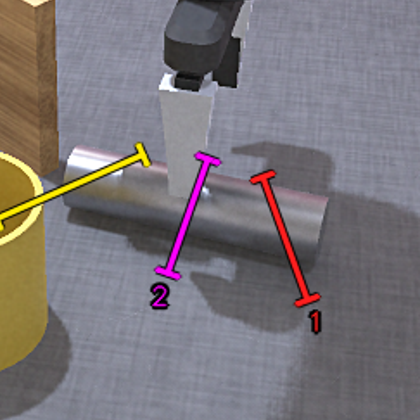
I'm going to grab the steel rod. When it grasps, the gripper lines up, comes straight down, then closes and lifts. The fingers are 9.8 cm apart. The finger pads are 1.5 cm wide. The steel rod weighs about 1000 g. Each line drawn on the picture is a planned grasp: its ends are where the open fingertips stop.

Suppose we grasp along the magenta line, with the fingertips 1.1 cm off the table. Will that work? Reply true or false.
true
